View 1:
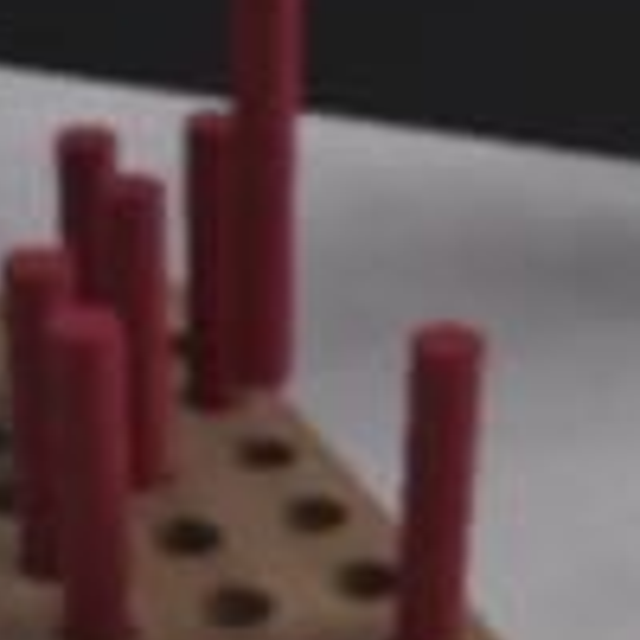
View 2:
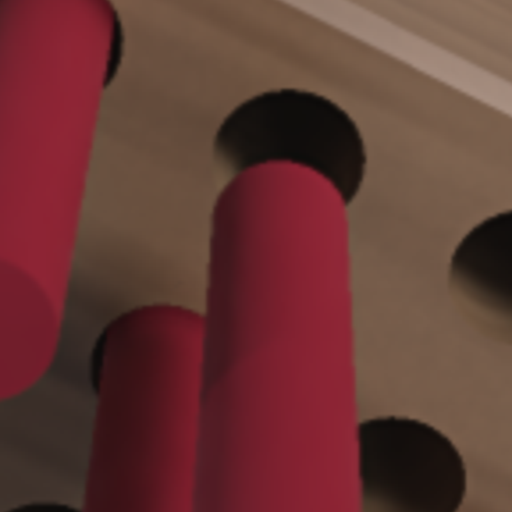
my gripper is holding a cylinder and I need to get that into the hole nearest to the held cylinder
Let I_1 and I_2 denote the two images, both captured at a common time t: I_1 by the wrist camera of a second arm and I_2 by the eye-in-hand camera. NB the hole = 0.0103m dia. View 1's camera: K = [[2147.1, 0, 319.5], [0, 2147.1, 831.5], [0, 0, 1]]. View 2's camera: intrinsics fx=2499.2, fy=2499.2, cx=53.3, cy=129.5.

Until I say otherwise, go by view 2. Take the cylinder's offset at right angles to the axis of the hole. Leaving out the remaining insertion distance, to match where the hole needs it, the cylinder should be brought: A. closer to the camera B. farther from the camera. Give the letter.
B
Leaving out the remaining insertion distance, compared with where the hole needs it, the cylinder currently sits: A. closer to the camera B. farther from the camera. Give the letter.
A
